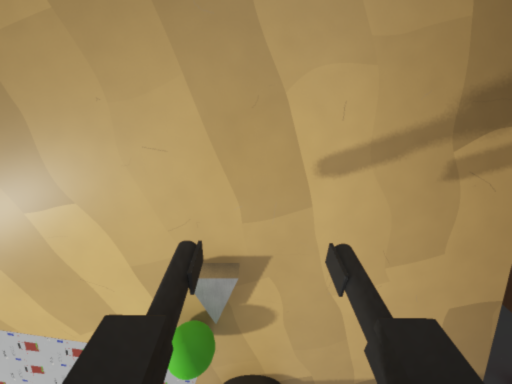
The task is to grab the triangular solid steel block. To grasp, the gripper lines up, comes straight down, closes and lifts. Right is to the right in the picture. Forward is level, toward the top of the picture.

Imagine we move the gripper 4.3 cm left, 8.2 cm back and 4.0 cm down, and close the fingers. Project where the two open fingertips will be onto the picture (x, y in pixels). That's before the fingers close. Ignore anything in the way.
(174, 291) and (254, 292)

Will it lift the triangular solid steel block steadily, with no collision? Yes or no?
Yes

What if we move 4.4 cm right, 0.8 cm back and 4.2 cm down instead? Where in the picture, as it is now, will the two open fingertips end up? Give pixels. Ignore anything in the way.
(272, 221) and (365, 223)

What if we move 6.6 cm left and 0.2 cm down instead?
(92, 248) and (216, 250)

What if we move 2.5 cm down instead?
(210, 225) and (316, 227)
